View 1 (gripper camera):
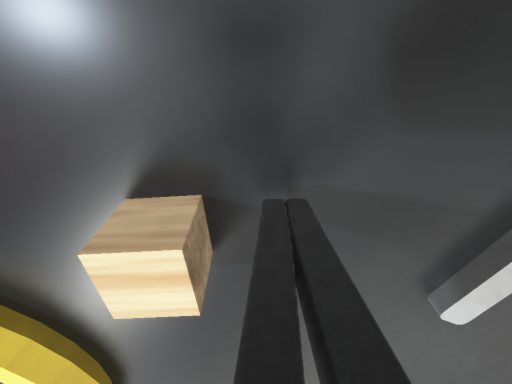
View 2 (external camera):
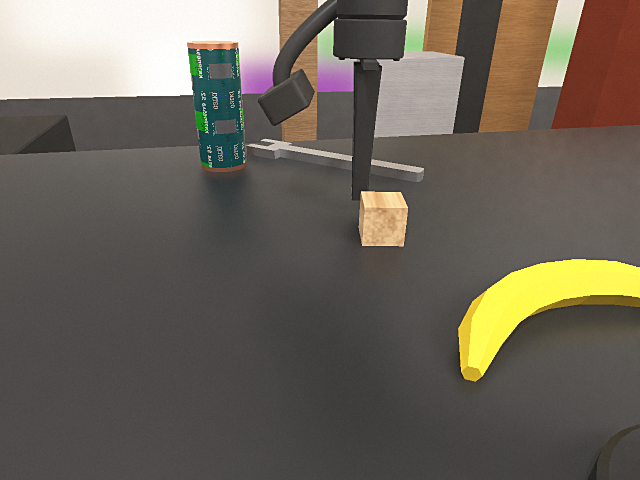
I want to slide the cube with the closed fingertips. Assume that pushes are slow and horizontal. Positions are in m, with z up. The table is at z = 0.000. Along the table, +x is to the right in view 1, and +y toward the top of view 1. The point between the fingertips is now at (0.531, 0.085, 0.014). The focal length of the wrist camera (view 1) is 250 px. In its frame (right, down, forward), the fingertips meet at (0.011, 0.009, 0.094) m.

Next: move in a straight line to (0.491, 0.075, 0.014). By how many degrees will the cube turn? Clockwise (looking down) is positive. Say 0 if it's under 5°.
-7
